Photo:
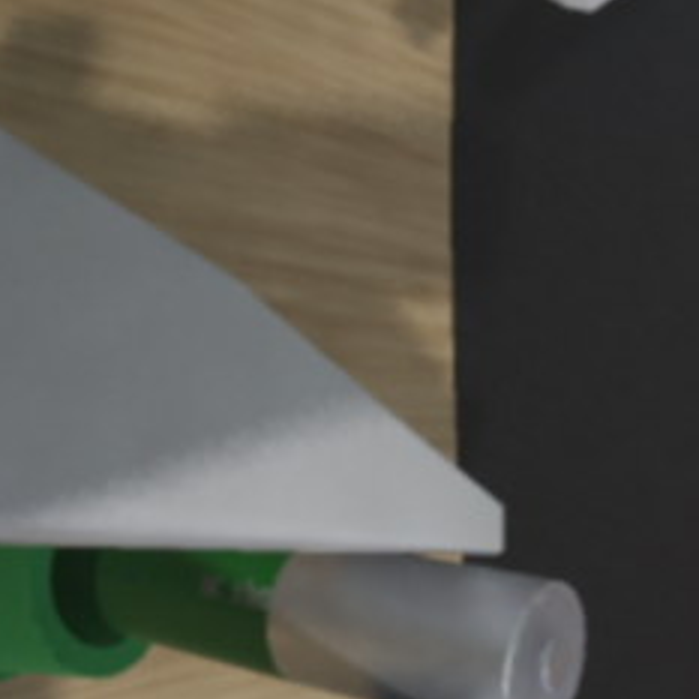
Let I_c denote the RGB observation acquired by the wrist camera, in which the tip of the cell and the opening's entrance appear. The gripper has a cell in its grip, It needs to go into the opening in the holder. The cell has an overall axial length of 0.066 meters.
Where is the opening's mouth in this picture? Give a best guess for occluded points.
(102, 577)

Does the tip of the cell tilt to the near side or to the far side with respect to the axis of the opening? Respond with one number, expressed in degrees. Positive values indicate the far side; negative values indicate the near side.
-1

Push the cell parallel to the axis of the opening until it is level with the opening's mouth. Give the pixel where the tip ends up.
(105, 571)

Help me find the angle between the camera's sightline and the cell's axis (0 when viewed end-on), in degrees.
44°

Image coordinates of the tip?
(142, 570)

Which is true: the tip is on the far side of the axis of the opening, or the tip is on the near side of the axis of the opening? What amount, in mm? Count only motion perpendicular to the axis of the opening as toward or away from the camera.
far side, 1 mm

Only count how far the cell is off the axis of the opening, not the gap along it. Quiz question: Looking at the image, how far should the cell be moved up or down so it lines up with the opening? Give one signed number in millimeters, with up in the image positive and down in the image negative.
-1 mm

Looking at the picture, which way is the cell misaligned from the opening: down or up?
Up

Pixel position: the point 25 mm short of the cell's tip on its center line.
(274, 602)

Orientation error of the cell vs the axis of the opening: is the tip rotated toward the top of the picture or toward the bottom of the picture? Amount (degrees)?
up, 9°

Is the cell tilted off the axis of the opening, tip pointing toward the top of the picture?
yes

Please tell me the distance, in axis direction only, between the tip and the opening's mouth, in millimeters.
8 mm

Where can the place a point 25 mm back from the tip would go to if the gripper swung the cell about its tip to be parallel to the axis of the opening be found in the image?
(273, 570)
